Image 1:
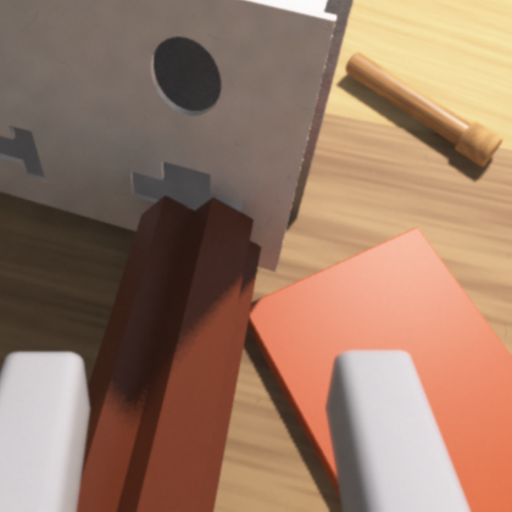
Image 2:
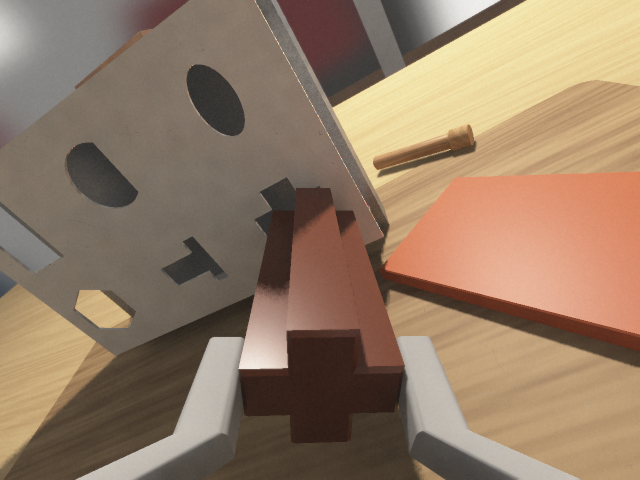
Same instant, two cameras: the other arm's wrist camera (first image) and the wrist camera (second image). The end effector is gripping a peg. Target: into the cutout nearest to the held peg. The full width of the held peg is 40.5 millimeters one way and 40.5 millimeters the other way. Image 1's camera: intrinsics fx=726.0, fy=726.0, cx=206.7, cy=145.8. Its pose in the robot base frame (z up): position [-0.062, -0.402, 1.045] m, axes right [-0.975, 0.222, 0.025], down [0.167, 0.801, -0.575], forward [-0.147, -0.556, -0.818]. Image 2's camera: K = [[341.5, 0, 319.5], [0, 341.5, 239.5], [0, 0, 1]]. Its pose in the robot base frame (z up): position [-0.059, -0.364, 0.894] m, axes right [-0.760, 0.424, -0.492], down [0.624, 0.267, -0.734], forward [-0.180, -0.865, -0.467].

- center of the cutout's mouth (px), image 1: (185, 199)
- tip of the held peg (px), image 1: (202, 228)
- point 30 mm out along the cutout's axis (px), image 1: (157, 274)
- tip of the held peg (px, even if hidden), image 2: (313, 224)
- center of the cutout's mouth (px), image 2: (293, 215)
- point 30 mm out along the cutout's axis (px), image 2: (288, 247)
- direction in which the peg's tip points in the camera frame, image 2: [-0.04, -0.45, 0.89]
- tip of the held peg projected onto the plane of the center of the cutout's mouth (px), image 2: (313, 219)
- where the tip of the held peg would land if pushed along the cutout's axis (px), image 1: (206, 215)
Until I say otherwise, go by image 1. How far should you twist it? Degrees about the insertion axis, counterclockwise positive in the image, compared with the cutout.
+30
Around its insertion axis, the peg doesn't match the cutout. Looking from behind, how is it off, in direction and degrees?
Clockwise by 30°
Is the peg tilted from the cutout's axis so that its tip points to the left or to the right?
left
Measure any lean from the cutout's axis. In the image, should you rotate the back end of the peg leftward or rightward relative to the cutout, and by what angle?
Leftward, 5°
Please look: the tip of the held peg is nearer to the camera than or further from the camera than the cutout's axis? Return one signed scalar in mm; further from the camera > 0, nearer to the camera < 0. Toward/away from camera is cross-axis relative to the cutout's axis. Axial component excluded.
+5.6
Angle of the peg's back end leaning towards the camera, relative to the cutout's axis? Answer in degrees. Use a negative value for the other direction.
+5
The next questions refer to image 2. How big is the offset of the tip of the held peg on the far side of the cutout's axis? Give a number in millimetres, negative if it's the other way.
+0.9
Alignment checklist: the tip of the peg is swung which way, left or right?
left
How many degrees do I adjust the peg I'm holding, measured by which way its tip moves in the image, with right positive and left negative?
2°
